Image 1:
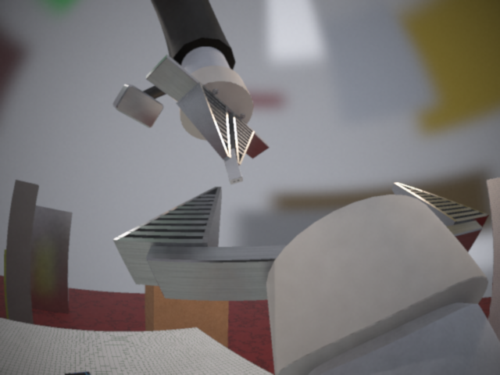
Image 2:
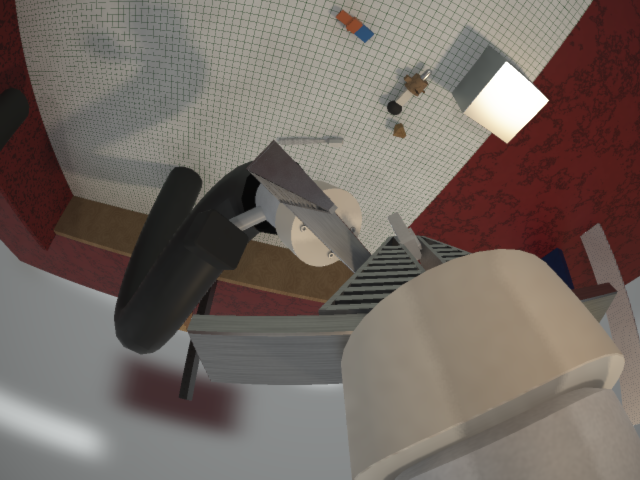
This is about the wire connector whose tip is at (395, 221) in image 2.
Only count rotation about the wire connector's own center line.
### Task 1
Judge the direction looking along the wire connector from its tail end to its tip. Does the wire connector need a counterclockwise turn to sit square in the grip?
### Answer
no
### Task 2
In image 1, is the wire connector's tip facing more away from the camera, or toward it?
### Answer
toward
